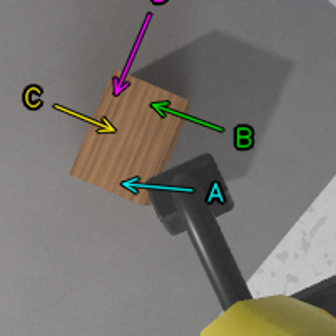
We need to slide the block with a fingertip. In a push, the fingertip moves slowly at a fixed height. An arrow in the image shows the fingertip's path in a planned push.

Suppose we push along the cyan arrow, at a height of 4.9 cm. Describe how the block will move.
It slides, and turns clockwise by about 30° (seen from above).
